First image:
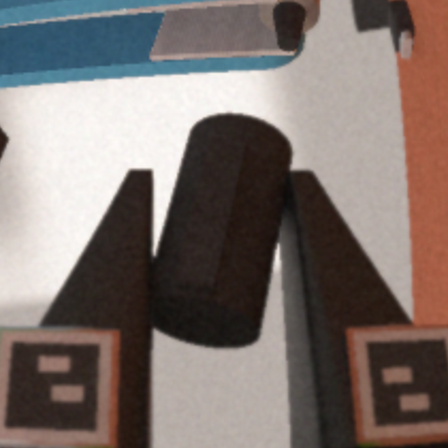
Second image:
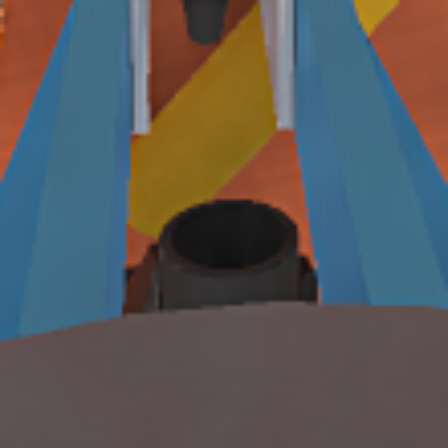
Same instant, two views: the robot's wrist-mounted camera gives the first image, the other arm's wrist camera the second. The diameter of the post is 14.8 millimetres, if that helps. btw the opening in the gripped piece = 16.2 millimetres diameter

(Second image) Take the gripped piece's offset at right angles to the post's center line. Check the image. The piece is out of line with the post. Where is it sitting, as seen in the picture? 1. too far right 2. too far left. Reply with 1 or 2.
1
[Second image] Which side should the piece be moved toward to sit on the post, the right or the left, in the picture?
left
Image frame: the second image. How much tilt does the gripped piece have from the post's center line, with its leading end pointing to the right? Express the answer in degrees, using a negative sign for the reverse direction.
-2.3
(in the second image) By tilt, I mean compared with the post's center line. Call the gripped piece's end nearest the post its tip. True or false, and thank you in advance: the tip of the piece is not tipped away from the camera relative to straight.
False
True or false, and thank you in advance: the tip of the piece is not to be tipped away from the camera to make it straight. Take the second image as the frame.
True
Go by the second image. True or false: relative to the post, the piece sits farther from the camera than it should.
False
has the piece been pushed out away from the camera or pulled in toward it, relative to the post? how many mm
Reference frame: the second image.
pulled in toward the camera, 7.4 mm
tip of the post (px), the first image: (288, 44)
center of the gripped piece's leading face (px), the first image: (240, 146)
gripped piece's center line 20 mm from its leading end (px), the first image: (219, 239)
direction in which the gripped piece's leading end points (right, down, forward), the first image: [0.23, -0.83, 0.50]
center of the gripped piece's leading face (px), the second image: (229, 235)
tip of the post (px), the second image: (205, 35)
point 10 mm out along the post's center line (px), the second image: (205, 97)
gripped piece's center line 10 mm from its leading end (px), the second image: (230, 292)
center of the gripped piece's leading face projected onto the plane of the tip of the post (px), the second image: (230, 65)
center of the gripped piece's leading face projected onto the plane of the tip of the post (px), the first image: (250, 38)
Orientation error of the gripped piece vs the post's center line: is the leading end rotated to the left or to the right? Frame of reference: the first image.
right
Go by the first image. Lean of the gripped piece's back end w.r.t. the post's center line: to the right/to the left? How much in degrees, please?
left, 5.7°
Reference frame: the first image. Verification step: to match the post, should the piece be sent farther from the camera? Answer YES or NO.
YES
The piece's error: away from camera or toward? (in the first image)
Toward the camera.
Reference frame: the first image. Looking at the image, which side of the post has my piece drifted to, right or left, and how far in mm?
Left, 8.0 mm
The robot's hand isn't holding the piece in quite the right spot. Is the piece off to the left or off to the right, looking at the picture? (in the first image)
It's off to the left.
